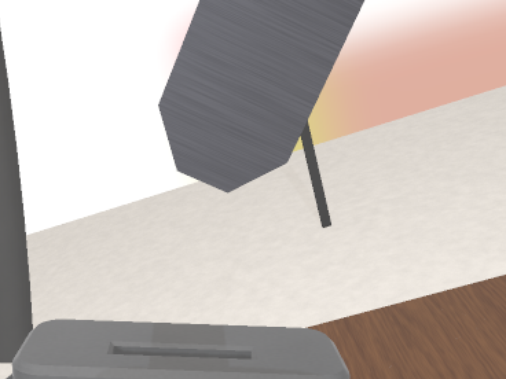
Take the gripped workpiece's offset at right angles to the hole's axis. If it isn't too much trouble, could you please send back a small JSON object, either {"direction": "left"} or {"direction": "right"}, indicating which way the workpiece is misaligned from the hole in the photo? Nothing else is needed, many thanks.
{"direction": "right"}

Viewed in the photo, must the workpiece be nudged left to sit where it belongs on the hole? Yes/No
Yes

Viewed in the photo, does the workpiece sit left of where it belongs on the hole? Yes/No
No

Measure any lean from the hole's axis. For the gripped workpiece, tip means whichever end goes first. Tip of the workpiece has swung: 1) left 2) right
1
